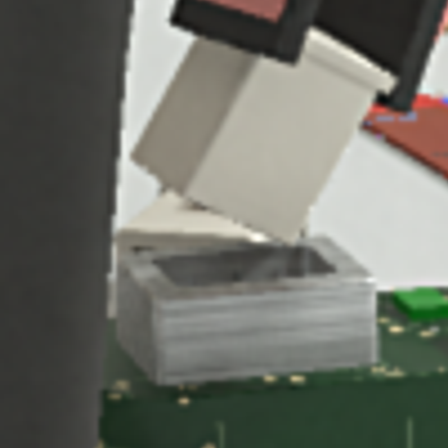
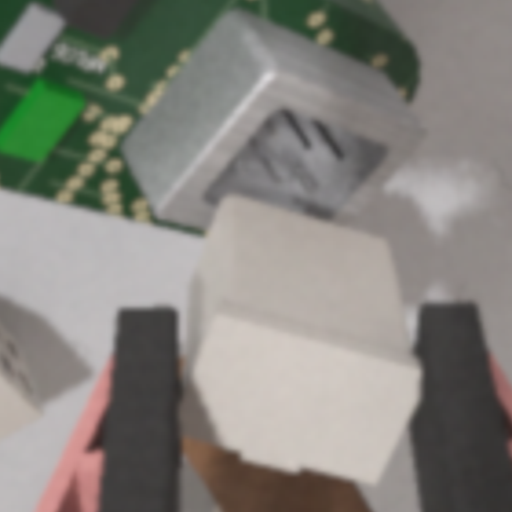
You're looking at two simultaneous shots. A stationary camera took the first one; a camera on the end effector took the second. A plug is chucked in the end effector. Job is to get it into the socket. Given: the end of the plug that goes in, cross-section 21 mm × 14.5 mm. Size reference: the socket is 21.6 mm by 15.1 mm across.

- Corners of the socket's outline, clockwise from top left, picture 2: x=276, y=105, x=394, y=148, x=318, y=233, x=196, y=200
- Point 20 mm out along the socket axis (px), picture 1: x=241, y=114
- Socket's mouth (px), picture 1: x=244, y=265
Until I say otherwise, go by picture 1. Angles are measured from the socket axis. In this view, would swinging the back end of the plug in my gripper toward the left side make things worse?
No
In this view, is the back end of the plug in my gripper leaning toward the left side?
No
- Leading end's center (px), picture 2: x=288, y=266
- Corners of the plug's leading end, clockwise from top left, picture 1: x=124, y=155, x=240, y=208, x=295, y=249, x=177, y=196
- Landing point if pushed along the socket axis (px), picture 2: x=266, y=228
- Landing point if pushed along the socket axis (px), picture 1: x=210, y=250
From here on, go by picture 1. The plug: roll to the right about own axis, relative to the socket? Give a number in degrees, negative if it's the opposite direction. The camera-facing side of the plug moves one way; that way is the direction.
17
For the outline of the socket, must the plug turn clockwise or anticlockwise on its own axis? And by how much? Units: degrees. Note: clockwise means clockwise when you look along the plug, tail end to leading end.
17 degrees clockwise
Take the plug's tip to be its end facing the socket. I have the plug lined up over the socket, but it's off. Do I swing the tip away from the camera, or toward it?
Away from the camera.
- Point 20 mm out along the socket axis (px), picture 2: x=379, y=298
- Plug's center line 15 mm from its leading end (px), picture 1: x=265, y=102
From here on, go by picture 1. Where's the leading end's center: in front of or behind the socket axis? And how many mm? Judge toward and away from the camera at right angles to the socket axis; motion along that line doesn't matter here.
8.0 mm behind
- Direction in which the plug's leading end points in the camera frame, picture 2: [-0.07, -0.44, 0.90]
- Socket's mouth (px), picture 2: x=299, y=173
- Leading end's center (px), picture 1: x=209, y=202
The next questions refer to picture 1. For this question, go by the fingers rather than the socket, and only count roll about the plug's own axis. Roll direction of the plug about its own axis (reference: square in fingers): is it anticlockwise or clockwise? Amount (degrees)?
19 degrees clockwise
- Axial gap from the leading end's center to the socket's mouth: 6.4 mm
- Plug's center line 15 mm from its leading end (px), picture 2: x=294, y=340
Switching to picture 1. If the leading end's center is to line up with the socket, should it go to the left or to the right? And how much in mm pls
4.3 mm right
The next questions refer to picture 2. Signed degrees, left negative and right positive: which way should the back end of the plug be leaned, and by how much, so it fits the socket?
+13°
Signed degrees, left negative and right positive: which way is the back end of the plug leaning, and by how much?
-13°
